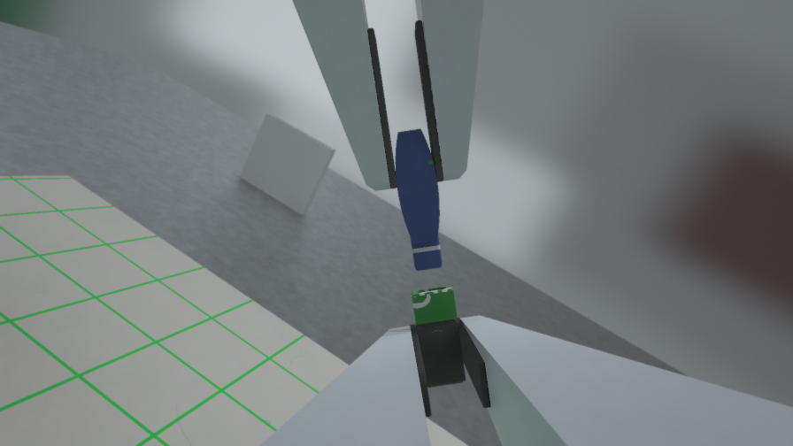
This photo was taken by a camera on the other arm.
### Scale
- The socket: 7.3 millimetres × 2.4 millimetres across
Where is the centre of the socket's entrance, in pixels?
[431, 289]
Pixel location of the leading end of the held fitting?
[428, 268]
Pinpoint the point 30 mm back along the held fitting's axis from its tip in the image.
[410, 138]
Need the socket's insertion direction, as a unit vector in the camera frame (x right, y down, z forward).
[0.15, 0.99, 0.09]
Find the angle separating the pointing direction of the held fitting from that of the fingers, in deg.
0 deg
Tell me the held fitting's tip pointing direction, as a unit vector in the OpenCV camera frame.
[0.15, 0.99, 0.09]
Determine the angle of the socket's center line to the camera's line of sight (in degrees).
77 deg
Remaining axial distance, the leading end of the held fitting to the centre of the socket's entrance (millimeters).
7 mm
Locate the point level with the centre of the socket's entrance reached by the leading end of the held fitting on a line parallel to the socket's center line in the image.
[433, 297]
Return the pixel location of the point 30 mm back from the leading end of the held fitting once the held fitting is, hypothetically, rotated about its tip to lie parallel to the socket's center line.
[410, 138]
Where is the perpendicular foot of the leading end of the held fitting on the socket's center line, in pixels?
[427, 262]
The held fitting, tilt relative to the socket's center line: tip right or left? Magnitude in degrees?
0 deg
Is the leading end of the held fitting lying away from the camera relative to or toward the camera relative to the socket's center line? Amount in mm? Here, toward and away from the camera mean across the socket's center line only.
toward, 8 mm
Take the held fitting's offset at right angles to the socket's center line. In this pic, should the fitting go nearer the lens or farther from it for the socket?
Farther
